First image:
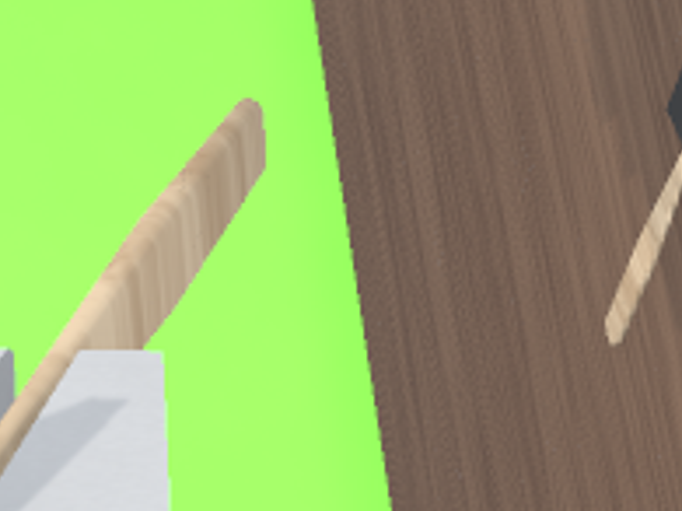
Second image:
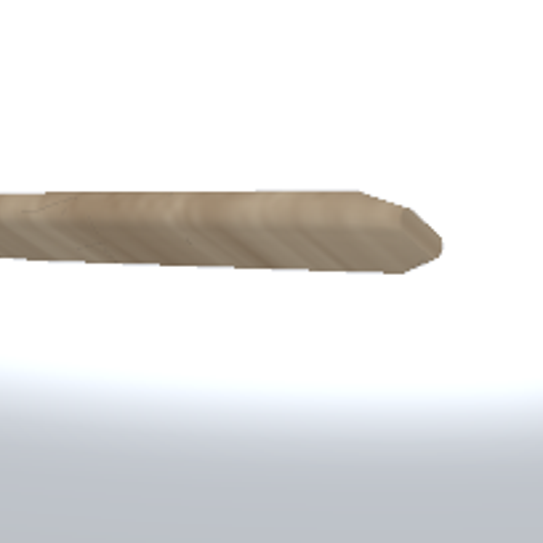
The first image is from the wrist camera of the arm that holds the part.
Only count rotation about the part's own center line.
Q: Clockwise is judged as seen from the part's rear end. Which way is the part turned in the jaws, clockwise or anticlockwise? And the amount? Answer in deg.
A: 3.8° anticlockwise
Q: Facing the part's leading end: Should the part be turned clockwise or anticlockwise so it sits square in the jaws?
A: Anticlockwise
